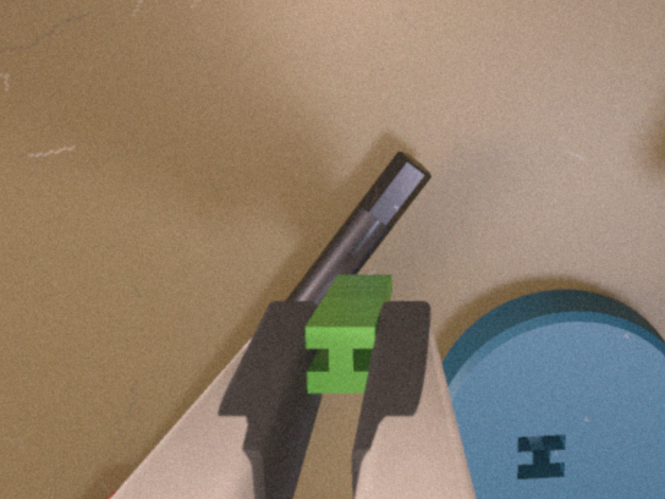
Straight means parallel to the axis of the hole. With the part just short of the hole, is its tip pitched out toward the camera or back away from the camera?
Back away from the camera

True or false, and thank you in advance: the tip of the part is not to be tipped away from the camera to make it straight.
True

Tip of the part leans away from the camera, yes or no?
Yes

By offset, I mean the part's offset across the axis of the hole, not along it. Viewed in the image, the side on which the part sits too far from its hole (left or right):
Left

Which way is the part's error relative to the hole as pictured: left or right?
Left

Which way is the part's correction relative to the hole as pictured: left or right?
Right

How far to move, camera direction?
38 mm away from the camera.

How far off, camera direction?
38 mm too close to the camera.

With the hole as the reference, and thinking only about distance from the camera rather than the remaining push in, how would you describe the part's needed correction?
Further from the camera

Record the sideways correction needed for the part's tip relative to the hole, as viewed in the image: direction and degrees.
Left, 3°
